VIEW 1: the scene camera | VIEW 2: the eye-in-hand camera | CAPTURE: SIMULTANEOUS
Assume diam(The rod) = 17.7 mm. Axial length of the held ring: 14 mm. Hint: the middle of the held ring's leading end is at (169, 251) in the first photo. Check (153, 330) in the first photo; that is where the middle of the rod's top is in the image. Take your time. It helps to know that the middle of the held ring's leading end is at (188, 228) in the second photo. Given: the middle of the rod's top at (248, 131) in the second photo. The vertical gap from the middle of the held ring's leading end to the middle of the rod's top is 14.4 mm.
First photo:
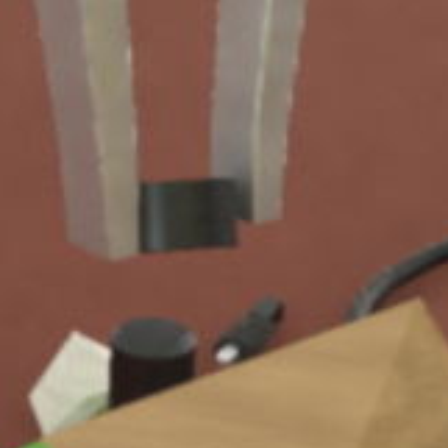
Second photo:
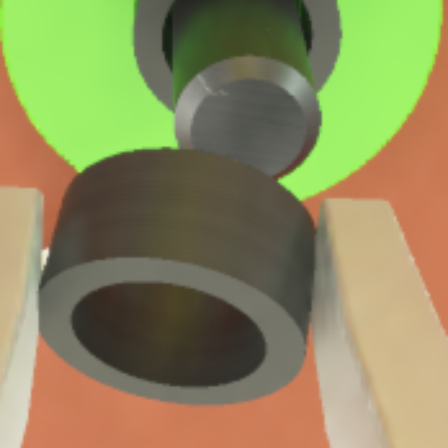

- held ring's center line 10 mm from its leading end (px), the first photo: (166, 202)
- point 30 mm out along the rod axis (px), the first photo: (160, 195)
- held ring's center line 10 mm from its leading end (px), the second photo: (173, 304)
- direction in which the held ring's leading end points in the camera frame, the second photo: [0.18, -0.78, 0.60]
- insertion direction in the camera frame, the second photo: [0.03, -0.49, 0.87]
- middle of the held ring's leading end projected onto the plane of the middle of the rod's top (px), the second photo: (186, 165)
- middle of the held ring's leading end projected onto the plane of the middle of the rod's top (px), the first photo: (166, 314)
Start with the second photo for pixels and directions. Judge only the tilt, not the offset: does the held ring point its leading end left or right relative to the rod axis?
right
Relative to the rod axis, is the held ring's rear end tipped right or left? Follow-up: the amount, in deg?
11.3° left
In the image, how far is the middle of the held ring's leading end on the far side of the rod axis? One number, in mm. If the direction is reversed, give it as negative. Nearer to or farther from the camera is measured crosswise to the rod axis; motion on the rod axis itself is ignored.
4.0
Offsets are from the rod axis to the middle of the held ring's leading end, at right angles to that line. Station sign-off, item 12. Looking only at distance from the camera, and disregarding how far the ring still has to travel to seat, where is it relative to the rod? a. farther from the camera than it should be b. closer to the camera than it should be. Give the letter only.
a
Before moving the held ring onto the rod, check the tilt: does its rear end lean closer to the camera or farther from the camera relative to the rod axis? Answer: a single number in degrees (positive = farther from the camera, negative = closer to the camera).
21.6
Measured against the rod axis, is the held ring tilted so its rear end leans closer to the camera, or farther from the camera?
farther
